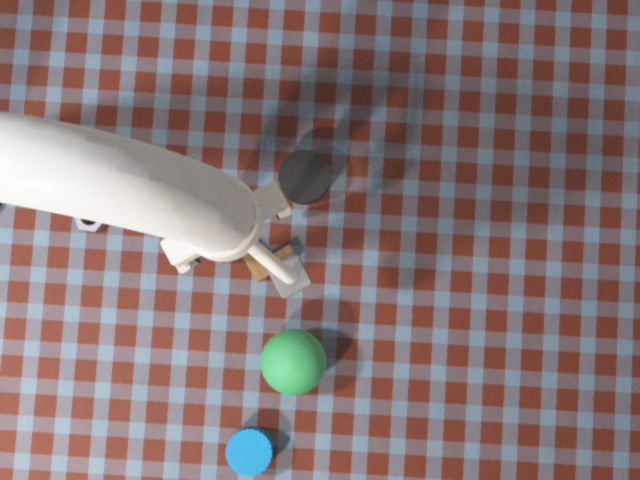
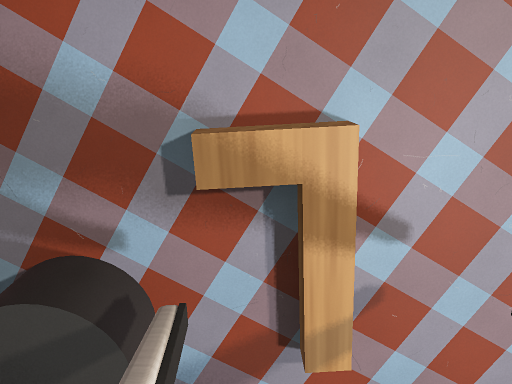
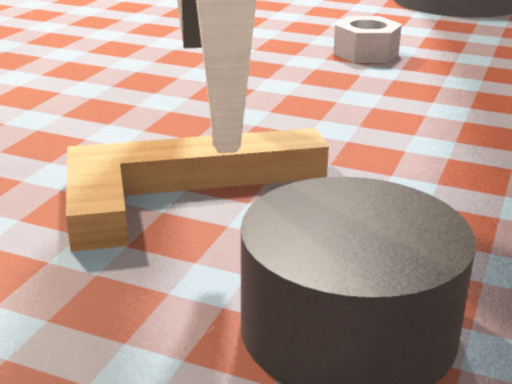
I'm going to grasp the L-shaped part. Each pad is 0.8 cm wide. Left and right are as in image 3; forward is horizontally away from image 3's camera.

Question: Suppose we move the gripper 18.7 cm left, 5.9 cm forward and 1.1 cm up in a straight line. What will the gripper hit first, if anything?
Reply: The ball
